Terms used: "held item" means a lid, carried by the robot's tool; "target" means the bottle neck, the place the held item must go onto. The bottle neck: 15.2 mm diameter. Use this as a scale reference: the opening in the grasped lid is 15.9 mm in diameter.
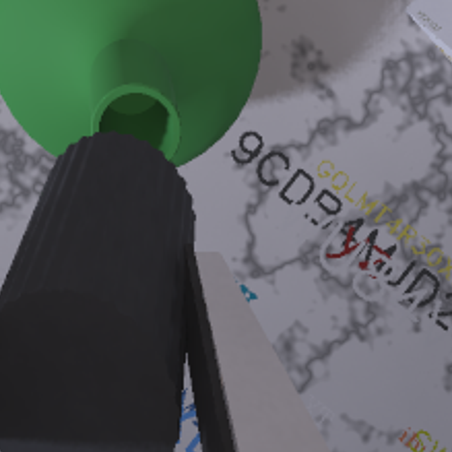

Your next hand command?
Tilt the lid's back end 12° right, pivoting on its leading end. Shift the lid 4 mm right. Then slide it straight on.
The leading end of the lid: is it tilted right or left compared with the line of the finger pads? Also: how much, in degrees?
Right, 12°
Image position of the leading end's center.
[118, 208]
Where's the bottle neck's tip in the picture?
[136, 130]
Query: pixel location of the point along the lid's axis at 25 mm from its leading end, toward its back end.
[80, 369]
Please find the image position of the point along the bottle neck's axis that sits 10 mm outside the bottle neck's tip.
[141, 168]
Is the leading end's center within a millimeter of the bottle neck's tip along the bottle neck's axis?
No
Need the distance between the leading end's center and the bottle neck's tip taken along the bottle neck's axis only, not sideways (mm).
19 mm
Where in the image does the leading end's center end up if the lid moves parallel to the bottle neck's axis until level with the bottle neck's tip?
[113, 129]
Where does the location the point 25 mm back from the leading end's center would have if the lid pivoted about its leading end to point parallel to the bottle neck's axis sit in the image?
[130, 375]
